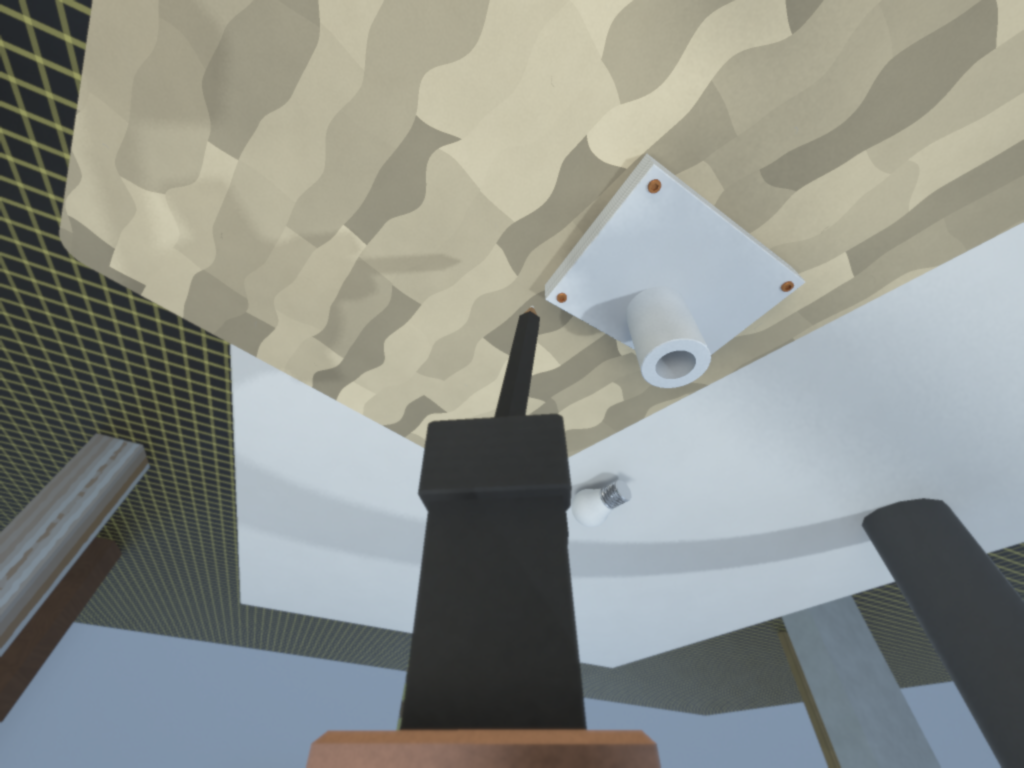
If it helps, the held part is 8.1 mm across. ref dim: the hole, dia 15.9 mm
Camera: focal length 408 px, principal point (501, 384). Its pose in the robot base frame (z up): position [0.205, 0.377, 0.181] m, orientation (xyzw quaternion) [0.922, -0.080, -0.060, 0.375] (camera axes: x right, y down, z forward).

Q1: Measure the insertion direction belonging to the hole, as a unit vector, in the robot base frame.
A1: [0.00, 0.00, -1.00]
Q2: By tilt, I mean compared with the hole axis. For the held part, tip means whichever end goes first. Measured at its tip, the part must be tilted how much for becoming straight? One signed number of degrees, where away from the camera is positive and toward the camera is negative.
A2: -10°
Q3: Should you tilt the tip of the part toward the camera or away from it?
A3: toward
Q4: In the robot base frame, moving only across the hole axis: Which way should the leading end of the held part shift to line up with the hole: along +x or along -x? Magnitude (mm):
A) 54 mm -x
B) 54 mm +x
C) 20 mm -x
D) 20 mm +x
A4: B
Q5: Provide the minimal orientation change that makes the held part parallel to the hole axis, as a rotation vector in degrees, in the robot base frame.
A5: [10, 4, 0]
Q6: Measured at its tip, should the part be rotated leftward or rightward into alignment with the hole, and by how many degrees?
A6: Leftward, 2°
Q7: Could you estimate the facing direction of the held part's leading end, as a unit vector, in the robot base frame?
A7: [0.06, -0.17, -0.98]
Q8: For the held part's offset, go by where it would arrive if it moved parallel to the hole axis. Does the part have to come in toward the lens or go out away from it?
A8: out
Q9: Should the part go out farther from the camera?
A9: Yes
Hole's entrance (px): (675, 365)
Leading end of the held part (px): (532, 306)
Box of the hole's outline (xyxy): [655, 350, 696, 379]
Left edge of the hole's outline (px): (655, 369)
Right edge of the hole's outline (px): (696, 360)
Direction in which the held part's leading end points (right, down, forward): [0.14, -0.58, 0.80]
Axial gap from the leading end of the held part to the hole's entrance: 2 mm
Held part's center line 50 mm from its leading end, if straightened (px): (532, 408)
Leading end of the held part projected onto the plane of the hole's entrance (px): (532, 303)
